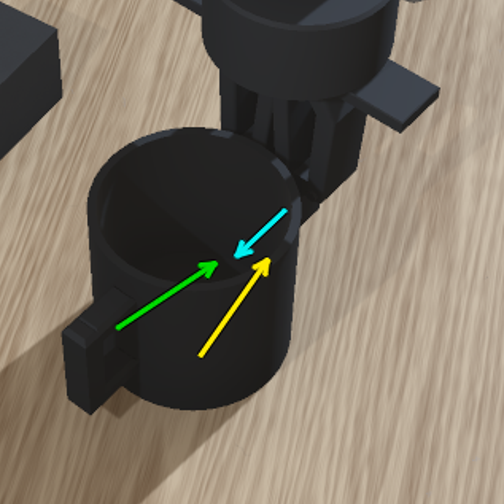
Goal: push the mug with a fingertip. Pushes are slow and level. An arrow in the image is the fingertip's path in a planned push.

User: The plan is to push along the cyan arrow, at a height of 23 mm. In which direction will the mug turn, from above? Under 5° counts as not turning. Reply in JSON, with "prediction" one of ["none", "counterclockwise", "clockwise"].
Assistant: {"prediction": "none"}
